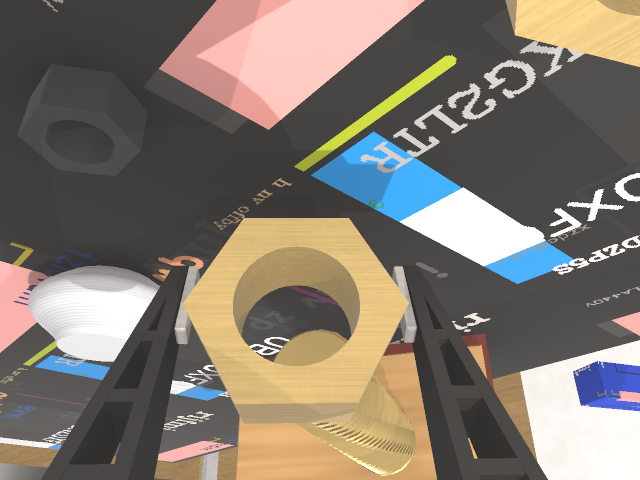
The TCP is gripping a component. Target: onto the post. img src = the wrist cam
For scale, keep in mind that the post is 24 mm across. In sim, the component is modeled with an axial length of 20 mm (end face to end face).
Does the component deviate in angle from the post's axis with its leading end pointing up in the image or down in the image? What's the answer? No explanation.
Up
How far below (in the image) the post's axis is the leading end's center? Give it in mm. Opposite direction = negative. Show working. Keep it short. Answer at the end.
Leading end at (296, 335), post at (312, 373)
Gap along the axis ≈ 13.5 mm
Pushed straight on, it lands at (314, 354)
Its miss has a component of 19.1 px up in the image
Scale that way ≈ 3.97 px/mm
Offset = 19.1 / 3.97 = 4.8 mm
=> -4.8
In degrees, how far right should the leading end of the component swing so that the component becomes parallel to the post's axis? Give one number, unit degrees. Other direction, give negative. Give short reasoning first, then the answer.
Leading end at (296, 335)
20 mm back along its center line: (296, 304)
If it were straight, that would be at (263, 301)
The difference has a component of 31.4 px right
At about 4.78 px/mm, that's 31.4 / 4.78 = 6.6 mm
Its rear end leans asin(6.6 / 20) = 19° that way, so its leading end points left
=> 19
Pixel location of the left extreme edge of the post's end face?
(271, 377)
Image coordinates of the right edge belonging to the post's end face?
(356, 369)
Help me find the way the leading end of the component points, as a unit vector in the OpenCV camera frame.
[-0.04, 0.46, 0.89]
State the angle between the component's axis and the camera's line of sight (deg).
18°
